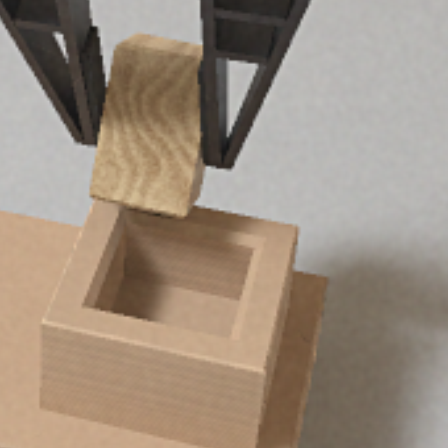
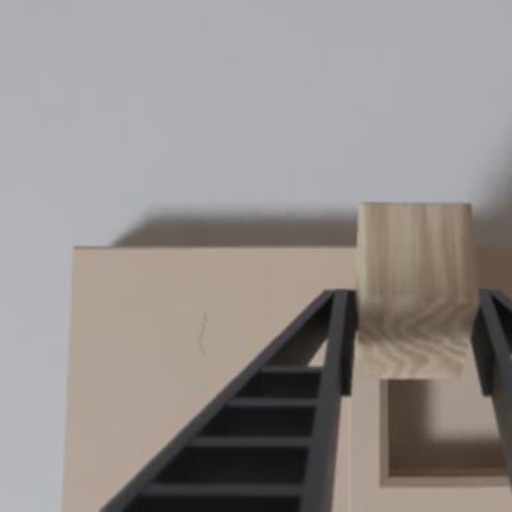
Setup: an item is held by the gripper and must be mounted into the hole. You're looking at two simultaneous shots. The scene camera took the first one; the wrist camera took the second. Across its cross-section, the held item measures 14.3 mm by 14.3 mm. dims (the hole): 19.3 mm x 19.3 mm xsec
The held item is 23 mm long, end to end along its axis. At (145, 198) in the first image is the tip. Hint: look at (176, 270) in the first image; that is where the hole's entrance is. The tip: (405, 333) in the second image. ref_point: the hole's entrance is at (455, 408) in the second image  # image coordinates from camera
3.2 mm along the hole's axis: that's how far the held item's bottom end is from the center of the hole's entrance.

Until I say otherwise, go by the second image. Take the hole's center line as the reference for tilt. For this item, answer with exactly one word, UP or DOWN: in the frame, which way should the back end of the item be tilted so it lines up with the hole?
DOWN
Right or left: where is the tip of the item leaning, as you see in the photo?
left
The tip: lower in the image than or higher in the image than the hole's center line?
Higher
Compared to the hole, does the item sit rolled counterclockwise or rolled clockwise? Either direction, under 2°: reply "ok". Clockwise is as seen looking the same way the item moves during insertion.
ok
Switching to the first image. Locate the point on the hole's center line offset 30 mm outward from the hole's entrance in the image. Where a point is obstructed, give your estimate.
(190, 99)
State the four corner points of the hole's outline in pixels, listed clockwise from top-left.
(126, 215), (255, 241), (230, 332), (93, 302)
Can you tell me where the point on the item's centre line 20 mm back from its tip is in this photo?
(168, 67)
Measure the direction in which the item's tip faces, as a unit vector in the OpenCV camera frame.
[-0.16, 0.97, 0.16]
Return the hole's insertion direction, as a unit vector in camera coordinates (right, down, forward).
[-0.01, 0.83, 0.55]
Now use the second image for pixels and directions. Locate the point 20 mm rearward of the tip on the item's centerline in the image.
(416, 262)
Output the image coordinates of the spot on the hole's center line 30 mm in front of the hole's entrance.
(479, 423)
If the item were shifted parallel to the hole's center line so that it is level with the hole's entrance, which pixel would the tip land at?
(404, 333)
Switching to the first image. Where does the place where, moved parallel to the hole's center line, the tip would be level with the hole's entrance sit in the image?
(144, 215)
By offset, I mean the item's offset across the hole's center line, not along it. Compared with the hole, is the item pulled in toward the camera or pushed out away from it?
Pushed out
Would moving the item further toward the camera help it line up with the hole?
Yes
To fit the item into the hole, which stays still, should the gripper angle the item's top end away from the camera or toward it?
Angle the top end 25 degrees toward the camera.
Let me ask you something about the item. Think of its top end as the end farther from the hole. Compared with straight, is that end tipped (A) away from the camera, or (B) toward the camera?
A
